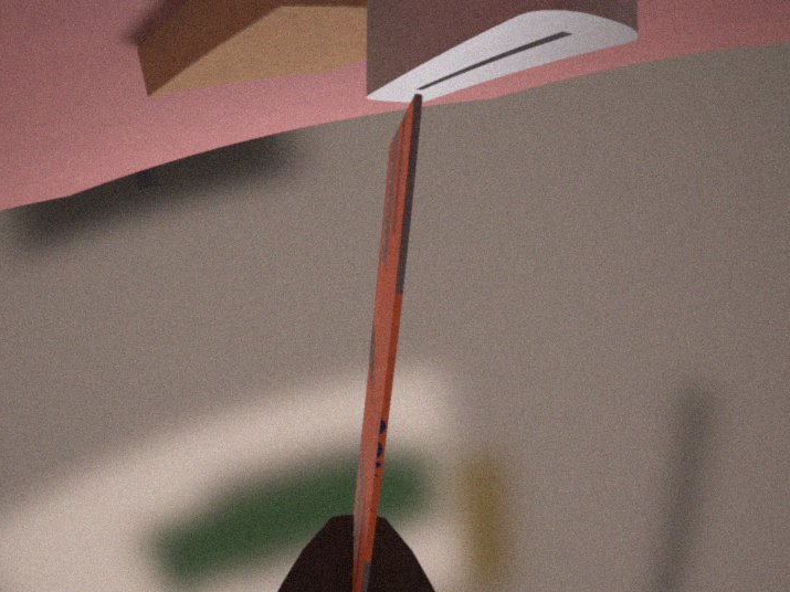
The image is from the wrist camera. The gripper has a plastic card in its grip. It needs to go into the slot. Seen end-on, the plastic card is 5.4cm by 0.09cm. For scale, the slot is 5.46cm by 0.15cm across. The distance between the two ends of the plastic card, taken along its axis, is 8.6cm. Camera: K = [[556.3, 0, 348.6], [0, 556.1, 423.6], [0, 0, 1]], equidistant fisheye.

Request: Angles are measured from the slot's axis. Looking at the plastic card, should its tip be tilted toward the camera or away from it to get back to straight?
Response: toward
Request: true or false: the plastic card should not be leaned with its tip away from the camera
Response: true
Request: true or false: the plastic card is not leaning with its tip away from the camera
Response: false
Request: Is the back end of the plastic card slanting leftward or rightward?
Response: It slants leftward.
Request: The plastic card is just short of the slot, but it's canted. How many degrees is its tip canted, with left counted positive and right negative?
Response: -4°
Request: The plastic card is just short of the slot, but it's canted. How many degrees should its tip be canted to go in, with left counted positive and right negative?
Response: +4°
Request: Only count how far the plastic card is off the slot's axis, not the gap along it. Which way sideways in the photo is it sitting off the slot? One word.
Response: left
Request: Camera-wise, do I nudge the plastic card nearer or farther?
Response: farther
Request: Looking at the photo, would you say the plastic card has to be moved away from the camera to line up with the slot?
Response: Yes
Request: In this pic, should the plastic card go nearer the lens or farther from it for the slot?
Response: Farther
